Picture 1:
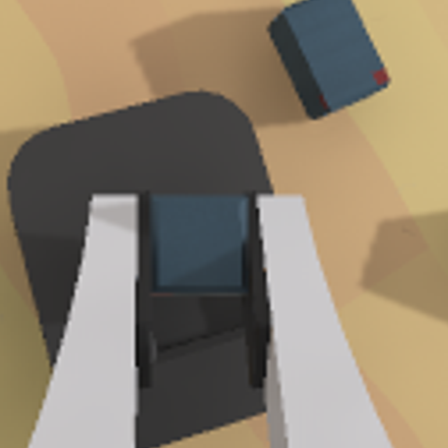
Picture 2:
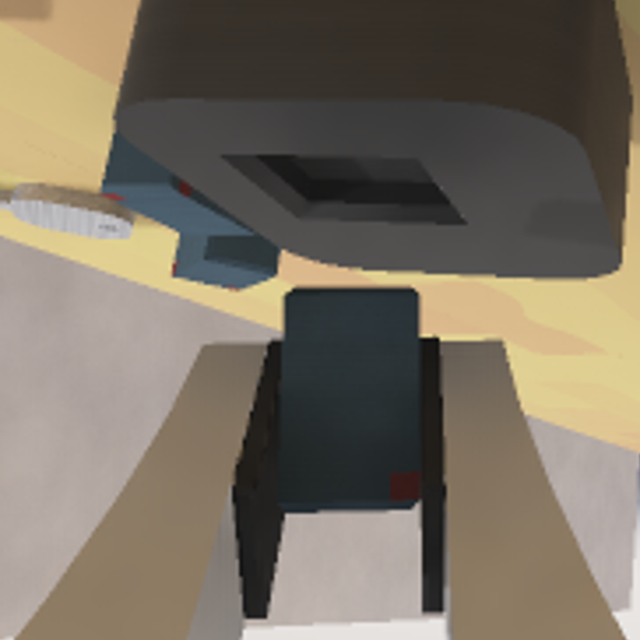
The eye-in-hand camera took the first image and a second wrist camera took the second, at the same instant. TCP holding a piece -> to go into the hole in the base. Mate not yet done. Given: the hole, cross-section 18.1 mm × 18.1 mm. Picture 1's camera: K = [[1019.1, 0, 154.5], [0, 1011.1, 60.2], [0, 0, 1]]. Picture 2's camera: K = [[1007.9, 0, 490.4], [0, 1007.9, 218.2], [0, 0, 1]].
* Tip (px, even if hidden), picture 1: (193, 253)
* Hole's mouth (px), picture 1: (193, 287)
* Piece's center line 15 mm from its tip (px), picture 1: (197, 247)
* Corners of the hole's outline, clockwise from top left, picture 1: (131, 252), (226, 224), (256, 323), (159, 352)
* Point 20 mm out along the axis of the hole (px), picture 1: (214, 286)
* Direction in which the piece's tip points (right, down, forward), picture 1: [0.00, 0.24, 0.97]
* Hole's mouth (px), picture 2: (351, 192)
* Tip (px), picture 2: (356, 298)
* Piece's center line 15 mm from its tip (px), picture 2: (354, 435)
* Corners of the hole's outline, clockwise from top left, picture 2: (239, 160), (406, 164), (451, 220), (306, 215)
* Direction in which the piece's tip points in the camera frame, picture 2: [-0.02, -0.96, 0.27]
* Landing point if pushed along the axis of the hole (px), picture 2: (369, 209)
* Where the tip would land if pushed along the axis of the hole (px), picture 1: (184, 255)

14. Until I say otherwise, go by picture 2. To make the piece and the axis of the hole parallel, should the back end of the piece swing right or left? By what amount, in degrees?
7.4 degrees left

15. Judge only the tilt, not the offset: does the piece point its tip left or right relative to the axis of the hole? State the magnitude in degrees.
7.4 degrees left

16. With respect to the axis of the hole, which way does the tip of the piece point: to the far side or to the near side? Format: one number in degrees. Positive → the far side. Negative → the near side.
-0.5

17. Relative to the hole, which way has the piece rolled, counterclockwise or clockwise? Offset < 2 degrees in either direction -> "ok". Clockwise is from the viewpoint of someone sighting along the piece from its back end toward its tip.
Clockwise

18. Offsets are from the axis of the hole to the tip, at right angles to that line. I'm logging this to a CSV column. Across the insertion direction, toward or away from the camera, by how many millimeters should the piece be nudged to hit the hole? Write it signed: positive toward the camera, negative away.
5

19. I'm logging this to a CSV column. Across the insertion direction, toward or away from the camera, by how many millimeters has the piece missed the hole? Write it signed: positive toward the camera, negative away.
-5

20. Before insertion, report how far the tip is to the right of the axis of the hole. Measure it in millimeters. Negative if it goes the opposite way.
2

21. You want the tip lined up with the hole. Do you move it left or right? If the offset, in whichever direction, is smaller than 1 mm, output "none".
Left

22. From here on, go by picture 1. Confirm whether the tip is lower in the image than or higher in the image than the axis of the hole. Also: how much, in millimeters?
6 mm higher

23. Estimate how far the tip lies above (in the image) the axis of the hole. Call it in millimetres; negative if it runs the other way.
6
